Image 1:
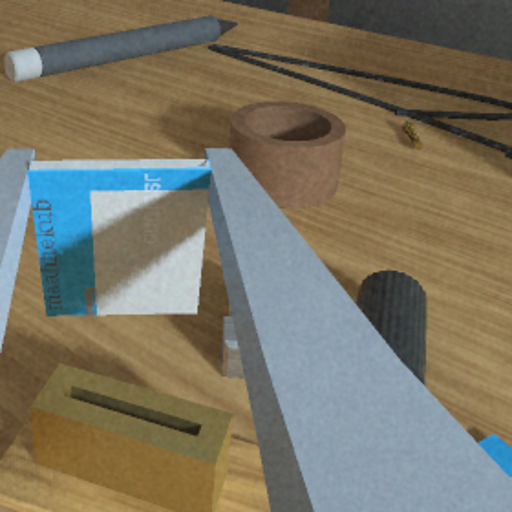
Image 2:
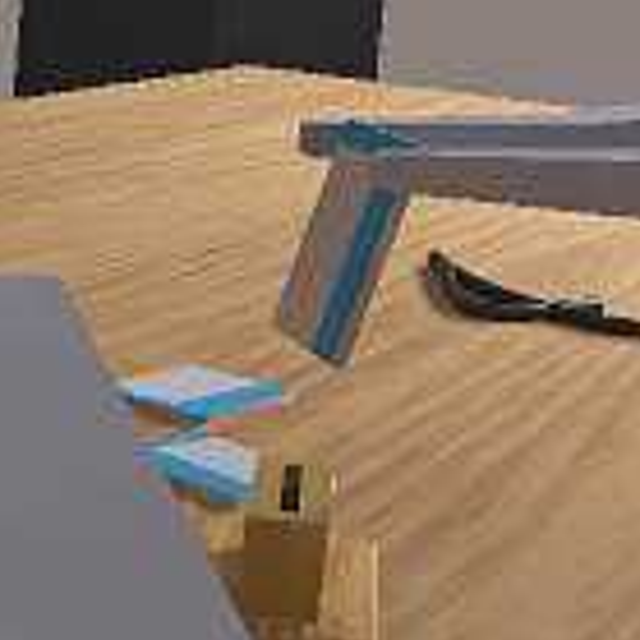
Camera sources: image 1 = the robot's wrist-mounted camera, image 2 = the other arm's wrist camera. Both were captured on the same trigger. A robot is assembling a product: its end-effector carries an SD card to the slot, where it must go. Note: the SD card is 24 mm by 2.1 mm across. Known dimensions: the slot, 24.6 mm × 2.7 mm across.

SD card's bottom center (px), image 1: (122, 309)
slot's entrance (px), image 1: (131, 409)
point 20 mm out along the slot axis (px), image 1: (131, 316)
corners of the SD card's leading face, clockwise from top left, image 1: (47, 305), (195, 303), (197, 313), (46, 316)
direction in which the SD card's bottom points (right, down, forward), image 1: [-0.01, 0.76, 0.64]
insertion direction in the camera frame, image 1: [-0.01, 0.91, 0.41]
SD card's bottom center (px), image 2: (305, 347)
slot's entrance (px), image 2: (291, 487)
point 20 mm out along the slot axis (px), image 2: (305, 350)
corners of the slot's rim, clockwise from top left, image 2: (284, 464), (303, 466), (297, 513), (278, 511)
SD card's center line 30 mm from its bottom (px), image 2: (381, 146)
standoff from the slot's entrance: 20.9 mm
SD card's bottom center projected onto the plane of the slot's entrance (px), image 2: (291, 491)
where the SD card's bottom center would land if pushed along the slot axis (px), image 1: (122, 407)

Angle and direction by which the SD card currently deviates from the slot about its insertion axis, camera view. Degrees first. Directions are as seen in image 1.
23° counterclockwise

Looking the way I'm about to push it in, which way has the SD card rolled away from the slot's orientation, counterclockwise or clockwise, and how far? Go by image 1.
Counterclockwise, 23°.

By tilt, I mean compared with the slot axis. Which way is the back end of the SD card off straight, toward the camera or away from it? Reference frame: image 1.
Toward the camera, by 16°.

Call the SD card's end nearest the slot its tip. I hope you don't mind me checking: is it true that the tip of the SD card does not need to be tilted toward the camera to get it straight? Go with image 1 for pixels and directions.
No

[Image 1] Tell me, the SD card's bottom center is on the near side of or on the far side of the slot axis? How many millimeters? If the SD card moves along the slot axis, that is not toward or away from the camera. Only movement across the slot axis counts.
far side, 0.6 mm
